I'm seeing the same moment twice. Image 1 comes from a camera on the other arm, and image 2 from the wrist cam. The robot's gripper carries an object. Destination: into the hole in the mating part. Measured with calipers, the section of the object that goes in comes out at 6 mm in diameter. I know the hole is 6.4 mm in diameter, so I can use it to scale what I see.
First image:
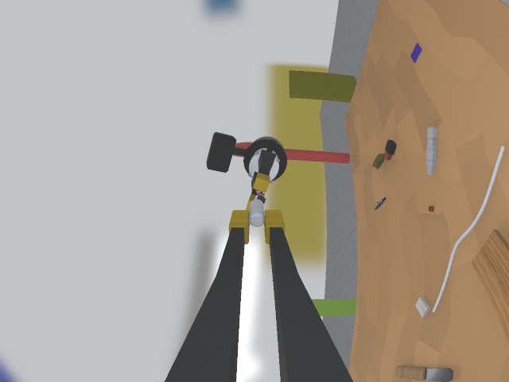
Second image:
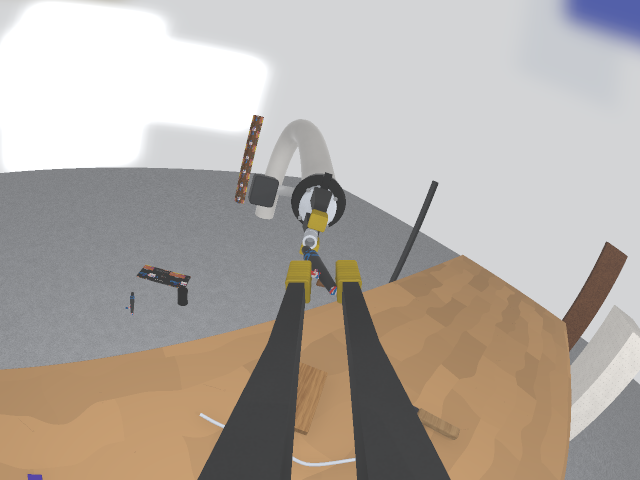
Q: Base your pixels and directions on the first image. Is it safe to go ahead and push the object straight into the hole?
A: Not yet. Swing the object's tail end 2° right and 18° toward the camera, pivoting on its leading end. Shift the object 3.5 mm left and 0.9 mm away from the camera. Then slide it straight in.
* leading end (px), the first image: [261, 200]
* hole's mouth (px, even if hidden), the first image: [256, 205]
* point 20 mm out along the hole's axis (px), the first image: [256, 194]
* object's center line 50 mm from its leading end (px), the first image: [258, 195]
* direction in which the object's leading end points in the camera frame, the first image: [0.03, 0.05, -1.00]
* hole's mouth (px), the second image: [309, 242]
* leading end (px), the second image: [306, 249]
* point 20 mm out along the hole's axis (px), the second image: [307, 252]
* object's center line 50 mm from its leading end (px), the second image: [331, 286]
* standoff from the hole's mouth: 5.7 mm
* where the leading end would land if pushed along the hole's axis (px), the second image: [306, 246]
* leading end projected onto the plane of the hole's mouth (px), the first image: [261, 203]
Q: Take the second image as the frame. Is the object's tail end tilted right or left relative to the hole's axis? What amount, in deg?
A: right, 18°
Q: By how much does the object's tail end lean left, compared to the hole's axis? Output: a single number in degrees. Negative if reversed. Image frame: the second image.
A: -18
